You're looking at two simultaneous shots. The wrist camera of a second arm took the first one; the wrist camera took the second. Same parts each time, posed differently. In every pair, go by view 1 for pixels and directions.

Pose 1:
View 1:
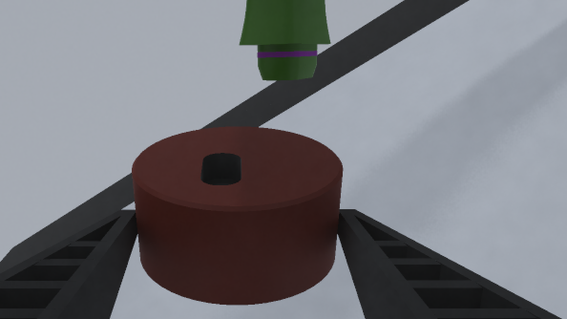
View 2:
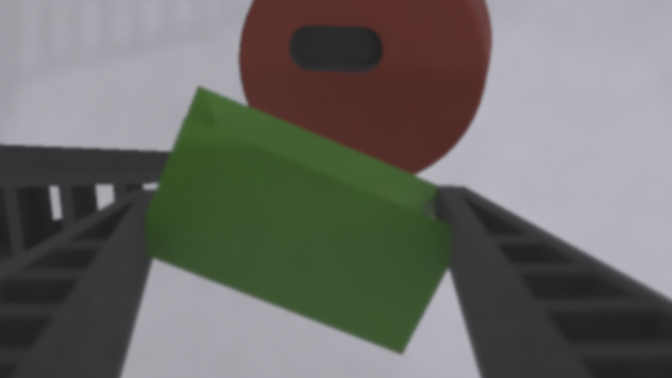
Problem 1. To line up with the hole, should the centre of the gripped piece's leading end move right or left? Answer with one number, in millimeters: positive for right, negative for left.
-12.6
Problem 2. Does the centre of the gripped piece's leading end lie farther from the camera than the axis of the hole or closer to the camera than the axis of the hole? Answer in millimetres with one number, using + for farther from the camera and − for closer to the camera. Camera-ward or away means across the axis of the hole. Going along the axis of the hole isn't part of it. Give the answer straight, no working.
-2.3
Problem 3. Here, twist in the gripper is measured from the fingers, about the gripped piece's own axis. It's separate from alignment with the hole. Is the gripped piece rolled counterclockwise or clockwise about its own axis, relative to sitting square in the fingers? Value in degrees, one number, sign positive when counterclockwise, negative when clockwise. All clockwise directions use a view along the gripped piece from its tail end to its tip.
-24
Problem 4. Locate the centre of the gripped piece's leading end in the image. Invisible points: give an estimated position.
[288, 78]
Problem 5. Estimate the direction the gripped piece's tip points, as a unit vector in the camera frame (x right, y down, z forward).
[0.03, 0.96, 0.29]

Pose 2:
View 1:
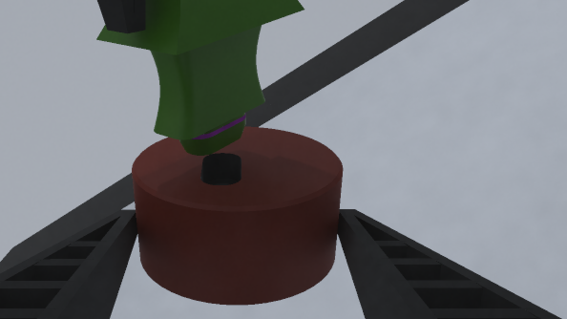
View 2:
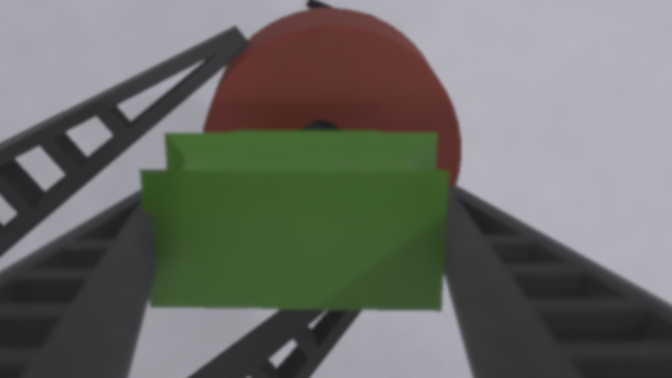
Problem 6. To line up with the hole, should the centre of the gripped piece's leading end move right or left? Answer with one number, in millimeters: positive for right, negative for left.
1.5
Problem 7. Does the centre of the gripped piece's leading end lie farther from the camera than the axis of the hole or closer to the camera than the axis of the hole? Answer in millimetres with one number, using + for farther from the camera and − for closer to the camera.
2.8
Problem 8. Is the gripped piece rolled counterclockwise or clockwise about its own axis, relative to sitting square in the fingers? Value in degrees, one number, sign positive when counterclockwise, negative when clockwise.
0
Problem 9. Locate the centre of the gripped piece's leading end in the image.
[213, 142]
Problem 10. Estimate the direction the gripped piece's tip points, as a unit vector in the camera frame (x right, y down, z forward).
[0.03, 0.85, 0.53]

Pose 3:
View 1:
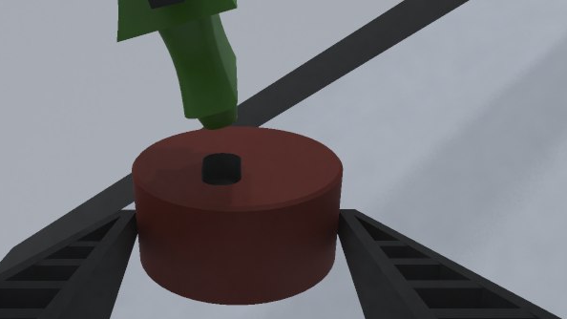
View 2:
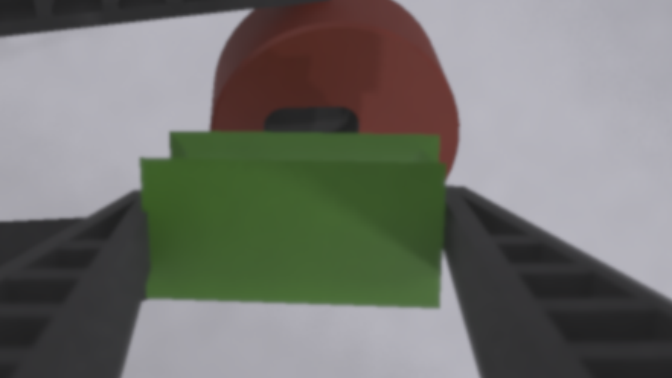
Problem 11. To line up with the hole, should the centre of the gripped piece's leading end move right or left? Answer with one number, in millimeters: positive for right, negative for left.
0.0
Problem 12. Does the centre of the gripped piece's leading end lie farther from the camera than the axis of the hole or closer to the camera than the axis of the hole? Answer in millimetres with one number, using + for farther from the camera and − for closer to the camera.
0.0
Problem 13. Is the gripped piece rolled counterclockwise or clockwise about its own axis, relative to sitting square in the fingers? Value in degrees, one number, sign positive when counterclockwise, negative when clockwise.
-1
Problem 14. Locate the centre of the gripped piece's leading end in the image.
[220, 112]
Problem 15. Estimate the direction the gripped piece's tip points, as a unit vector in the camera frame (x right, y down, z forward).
[0.26, 0.77, 0.58]
